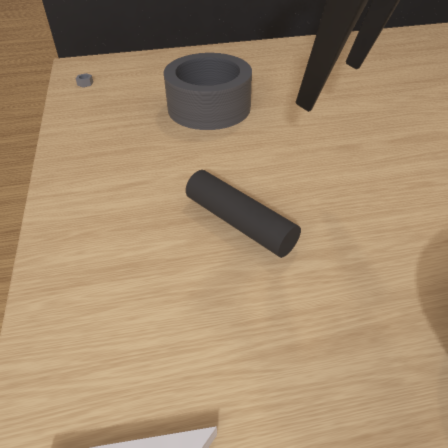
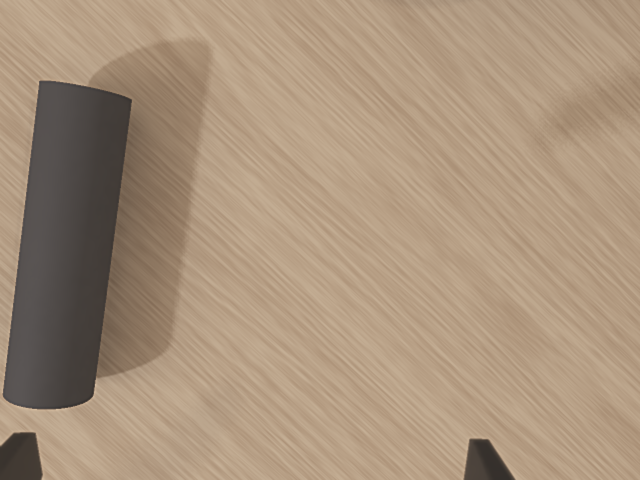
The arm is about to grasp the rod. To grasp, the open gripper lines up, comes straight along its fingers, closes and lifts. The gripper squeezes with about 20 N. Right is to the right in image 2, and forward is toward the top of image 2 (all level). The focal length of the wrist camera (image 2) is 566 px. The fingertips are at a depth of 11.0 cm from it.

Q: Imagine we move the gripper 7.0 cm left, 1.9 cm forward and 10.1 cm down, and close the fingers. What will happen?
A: It's held firmly, and lifts cleanly.
